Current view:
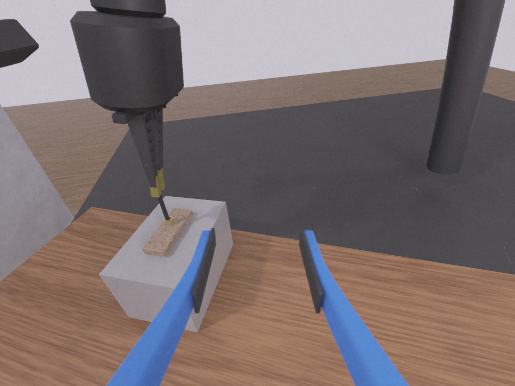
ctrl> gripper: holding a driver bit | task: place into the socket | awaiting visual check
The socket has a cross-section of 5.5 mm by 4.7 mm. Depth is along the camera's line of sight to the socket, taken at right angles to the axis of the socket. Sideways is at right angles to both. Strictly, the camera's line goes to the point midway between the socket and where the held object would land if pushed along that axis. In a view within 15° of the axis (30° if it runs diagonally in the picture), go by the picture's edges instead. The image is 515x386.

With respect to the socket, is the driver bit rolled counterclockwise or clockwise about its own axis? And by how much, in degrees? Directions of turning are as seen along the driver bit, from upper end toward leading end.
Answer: Hard to tell from this view: somewhere between 22 degrees clockwise and 59 degrees counterclockwise. A closer look or another angle would help.
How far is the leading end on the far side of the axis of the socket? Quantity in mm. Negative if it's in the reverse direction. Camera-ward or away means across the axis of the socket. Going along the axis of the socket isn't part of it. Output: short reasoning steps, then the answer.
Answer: Leading end at (167, 219), socket at (168, 218)
Gap along the axis ≈ 0.4 mm
Pushed straight in, it lands at (167, 219)
Its miss has a component of 0.5 px towards the camera
Scale that way ≈ 0.57 px/mm
Offset = 0.5 / 0.57 = 0.9 mm
So: -0.9
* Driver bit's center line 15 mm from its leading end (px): (163, 208)
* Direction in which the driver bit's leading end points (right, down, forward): [0.06, 0.80, 0.59]
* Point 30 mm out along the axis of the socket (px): (160, 196)
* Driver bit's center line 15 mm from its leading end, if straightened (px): (163, 208)
